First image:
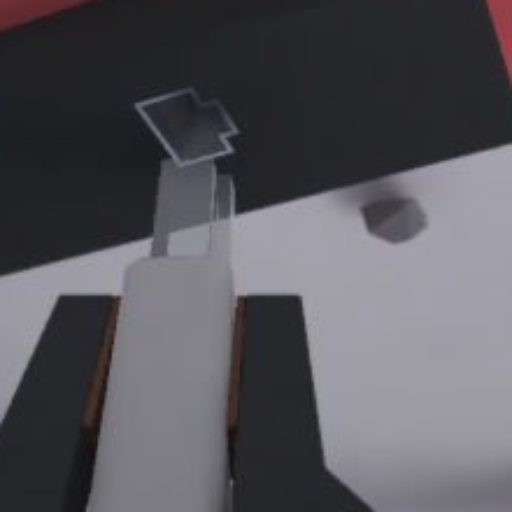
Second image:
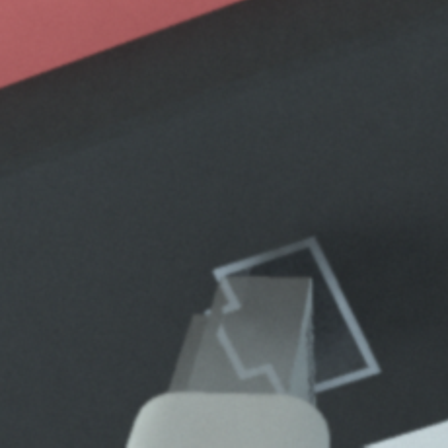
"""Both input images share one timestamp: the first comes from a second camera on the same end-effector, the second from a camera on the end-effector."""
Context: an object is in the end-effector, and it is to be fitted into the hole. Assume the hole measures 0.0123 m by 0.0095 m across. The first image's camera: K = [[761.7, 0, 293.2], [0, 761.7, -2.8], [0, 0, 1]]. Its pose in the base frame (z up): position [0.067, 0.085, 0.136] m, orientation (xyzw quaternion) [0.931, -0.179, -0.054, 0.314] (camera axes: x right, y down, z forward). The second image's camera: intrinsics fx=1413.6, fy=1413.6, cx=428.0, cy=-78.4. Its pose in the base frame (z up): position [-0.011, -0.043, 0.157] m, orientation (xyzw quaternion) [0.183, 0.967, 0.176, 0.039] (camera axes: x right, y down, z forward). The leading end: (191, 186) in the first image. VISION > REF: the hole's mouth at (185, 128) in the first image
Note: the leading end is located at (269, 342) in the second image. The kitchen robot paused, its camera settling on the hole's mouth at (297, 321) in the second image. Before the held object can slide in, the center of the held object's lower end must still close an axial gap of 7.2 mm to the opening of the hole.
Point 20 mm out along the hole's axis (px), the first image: (168, 254)
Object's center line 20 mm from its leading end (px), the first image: (179, 331)
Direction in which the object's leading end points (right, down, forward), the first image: [-0.03, -0.62, 0.78]
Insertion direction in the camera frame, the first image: [-0.01, -0.60, 0.80]
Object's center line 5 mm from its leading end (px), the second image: (259, 385)
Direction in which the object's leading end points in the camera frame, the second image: [0.03, -0.33, 0.94]
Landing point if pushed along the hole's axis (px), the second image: (280, 284)
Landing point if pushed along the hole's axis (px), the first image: (196, 145)
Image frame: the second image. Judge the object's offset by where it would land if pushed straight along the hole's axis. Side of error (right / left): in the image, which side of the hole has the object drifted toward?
Left
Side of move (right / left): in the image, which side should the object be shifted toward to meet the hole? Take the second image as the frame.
Right
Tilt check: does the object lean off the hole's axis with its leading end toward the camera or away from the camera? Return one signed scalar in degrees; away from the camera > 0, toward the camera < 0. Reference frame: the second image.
+1
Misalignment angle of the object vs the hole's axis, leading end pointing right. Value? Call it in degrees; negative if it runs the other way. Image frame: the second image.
+2
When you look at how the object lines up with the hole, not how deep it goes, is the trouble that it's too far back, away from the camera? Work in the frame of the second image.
No
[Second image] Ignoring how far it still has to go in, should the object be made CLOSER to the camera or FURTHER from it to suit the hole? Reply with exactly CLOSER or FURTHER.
FURTHER
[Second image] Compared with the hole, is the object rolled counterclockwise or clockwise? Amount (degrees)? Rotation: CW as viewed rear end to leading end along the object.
22 degrees clockwise
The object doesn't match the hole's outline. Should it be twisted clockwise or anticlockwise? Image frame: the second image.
anticlockwise
